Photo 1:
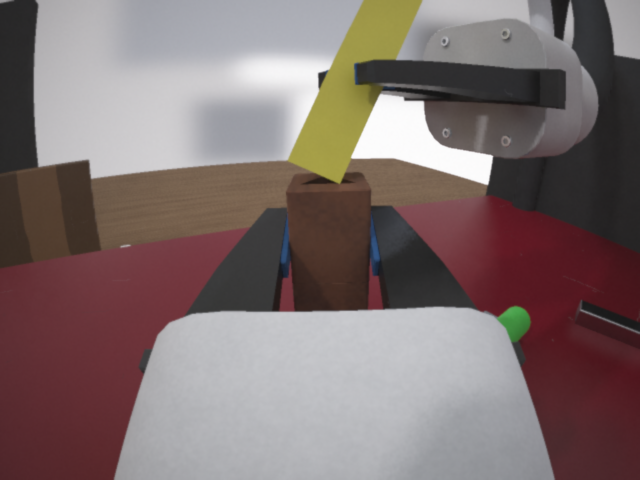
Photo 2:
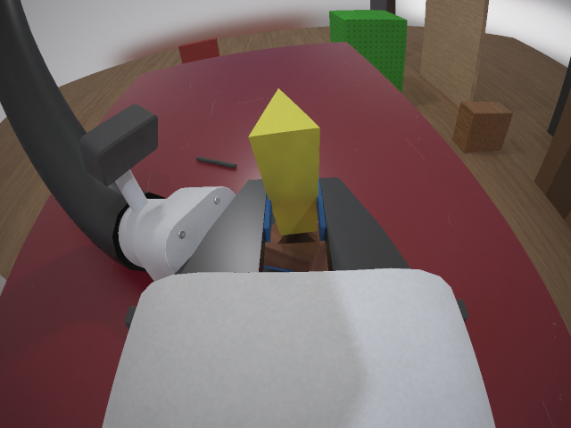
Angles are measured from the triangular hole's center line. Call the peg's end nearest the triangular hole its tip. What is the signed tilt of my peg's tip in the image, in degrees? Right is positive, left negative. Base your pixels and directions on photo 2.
2.3°
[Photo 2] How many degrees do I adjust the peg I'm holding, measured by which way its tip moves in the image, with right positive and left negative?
-2.3°
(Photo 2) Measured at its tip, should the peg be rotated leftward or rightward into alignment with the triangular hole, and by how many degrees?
Leftward, 2.3°
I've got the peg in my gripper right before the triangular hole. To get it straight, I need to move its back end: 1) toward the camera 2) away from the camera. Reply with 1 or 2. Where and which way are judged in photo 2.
2
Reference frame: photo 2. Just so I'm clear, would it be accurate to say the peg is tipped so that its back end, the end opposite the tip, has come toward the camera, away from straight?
Yes
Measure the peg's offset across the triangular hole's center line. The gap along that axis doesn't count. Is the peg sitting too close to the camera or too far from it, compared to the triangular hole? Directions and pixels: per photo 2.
Too far
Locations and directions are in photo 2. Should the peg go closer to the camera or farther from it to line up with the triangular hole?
Closer
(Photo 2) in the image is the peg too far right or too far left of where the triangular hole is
too far right
